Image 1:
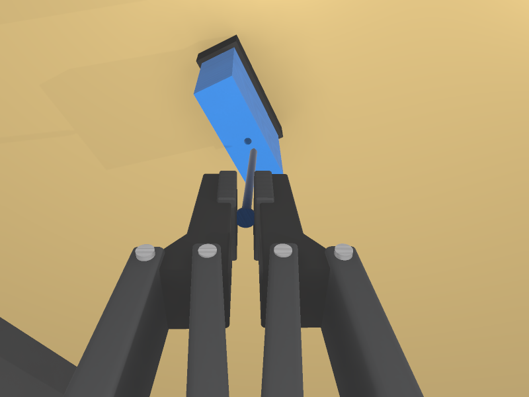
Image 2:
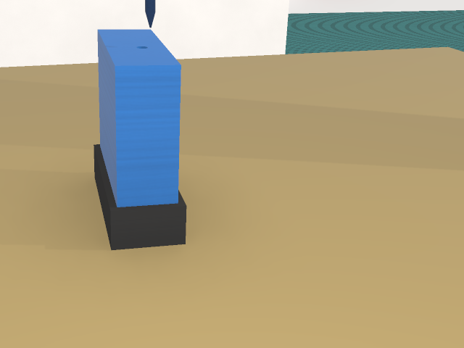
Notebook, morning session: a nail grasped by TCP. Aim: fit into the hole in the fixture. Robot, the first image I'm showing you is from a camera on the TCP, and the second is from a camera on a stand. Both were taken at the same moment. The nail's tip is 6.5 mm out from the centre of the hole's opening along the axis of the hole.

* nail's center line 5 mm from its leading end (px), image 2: (150, 11)
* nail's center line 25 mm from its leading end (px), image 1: (251, 169)
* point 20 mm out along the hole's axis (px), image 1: (247, 162)
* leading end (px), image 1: (254, 148)
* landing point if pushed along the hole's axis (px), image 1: (253, 141)
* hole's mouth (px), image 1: (247, 141)
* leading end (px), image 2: (150, 27)
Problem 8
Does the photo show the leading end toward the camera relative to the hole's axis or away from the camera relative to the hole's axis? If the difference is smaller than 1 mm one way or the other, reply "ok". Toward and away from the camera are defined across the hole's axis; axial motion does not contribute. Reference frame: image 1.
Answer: ok
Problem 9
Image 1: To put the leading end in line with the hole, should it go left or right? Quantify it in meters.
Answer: left, 0.0028 m
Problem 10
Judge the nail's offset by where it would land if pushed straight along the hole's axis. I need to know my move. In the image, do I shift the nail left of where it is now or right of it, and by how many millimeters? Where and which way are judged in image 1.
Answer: Left of it, 2.8 mm
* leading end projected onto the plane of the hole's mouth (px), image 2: (150, 48)
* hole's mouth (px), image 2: (142, 47)
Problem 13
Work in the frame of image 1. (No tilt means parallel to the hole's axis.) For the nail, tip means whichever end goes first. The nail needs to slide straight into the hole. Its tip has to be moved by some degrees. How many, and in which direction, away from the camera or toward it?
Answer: 8 degrees, toward the camera.
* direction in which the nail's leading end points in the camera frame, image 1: [0.02, -0.44, 0.90]
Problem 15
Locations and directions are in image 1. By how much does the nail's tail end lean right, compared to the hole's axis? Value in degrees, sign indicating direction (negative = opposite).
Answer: -3
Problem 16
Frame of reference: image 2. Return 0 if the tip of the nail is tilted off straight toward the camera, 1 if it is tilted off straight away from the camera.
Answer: 0
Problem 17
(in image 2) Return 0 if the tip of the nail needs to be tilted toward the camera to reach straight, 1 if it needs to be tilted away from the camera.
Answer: 1
